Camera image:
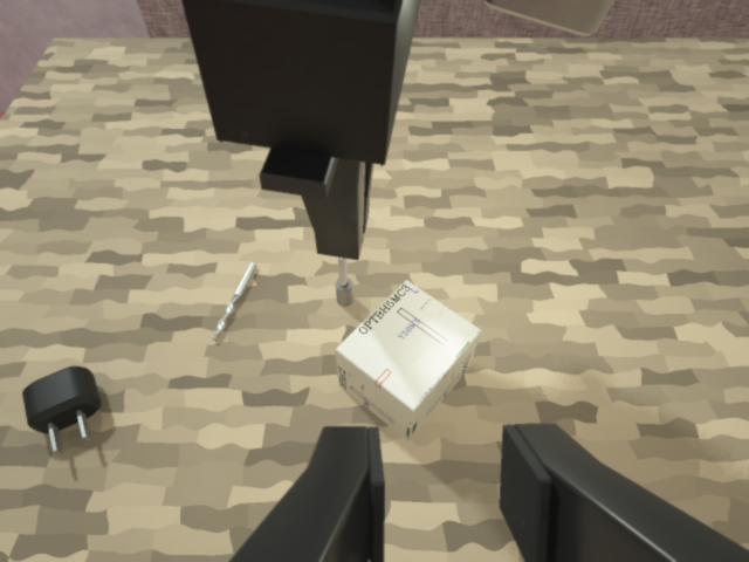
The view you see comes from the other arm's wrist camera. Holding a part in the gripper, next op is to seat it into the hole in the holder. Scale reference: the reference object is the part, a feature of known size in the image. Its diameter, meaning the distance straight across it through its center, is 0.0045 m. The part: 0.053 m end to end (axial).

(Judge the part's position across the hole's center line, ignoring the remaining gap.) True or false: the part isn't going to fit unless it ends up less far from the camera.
False

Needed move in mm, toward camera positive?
-2 mm

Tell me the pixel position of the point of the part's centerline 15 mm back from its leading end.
(342, 266)

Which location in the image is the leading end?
(342, 283)

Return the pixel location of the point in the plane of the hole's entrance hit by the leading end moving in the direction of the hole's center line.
(343, 286)

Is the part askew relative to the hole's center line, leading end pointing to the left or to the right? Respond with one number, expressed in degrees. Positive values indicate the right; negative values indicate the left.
-2

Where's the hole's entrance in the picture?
(344, 283)

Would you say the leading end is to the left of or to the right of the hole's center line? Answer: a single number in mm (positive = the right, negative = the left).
-1

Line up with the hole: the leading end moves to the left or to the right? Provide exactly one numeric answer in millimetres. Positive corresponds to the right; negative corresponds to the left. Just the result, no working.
1
